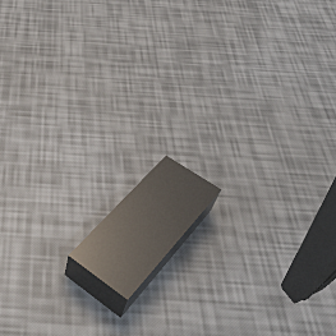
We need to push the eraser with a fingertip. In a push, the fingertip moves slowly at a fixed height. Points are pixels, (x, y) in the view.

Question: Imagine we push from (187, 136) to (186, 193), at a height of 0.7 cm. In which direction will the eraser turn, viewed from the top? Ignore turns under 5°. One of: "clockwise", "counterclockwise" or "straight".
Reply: clockwise
